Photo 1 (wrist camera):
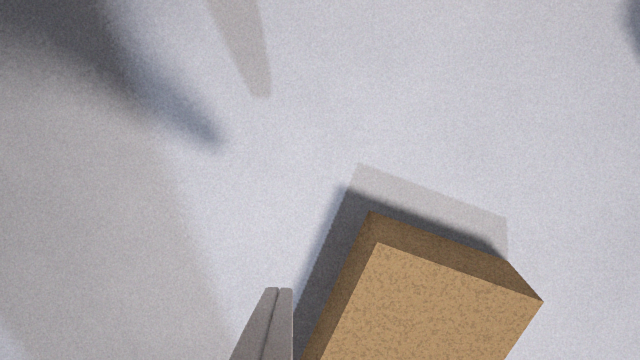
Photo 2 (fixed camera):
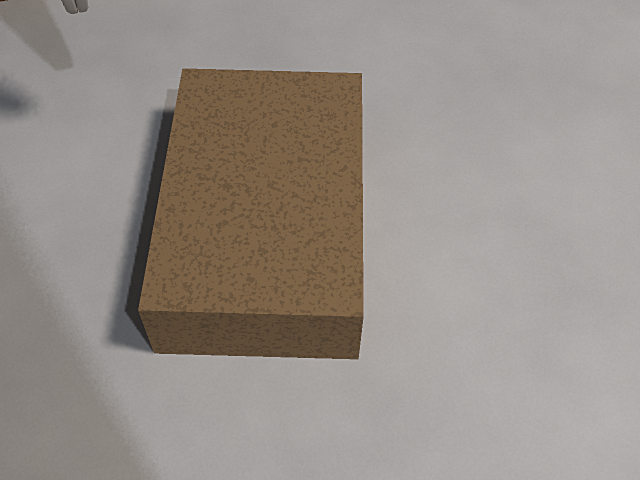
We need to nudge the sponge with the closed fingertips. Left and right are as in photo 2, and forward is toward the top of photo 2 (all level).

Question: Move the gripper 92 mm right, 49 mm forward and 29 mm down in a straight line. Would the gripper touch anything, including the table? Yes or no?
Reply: No
